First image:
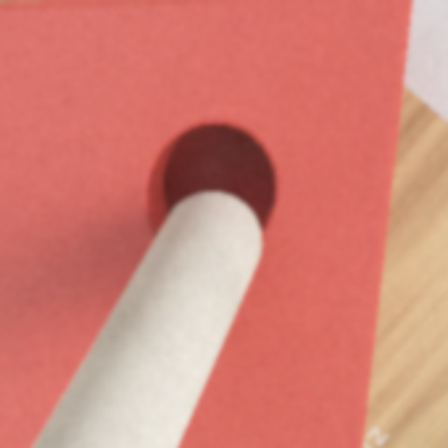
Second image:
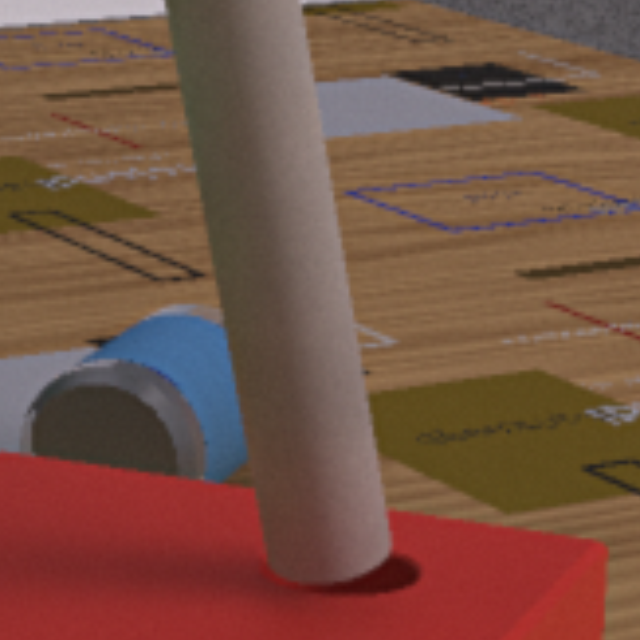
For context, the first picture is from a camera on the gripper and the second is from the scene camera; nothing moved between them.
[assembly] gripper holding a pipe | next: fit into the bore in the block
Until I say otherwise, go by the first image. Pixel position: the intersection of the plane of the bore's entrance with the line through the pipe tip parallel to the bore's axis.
x=212, y=240
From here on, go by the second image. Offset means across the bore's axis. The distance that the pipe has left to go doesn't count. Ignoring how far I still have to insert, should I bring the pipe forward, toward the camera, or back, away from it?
I should bring it back.
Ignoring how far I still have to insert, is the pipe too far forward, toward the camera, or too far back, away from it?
It's too far forward.
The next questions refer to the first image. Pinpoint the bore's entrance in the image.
x=209, y=193
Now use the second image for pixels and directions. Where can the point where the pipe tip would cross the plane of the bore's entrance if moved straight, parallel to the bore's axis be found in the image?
x=328, y=585
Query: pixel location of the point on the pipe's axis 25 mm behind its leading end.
x=294, y=351
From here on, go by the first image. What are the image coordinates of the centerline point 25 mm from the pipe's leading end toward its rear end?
x=173, y=316
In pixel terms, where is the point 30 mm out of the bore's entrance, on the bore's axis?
x=193, y=213
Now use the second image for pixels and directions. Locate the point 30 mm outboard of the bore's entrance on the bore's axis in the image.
x=349, y=310
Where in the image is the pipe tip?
x=329, y=551
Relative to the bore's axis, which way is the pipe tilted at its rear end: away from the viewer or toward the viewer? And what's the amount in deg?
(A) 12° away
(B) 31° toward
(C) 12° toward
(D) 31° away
C
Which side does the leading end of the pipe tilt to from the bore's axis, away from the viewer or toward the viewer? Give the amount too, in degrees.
12° away
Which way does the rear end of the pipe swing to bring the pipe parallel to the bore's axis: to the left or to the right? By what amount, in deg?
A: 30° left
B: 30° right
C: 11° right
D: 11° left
C
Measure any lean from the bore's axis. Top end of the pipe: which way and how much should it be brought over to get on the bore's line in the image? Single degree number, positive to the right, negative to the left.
11°
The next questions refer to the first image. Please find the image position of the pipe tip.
x=210, y=243
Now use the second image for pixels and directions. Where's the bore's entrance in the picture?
x=339, y=568
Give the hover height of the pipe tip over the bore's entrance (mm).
4
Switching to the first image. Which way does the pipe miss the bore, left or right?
right
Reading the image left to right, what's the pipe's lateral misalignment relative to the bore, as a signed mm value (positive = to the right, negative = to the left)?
+1 mm
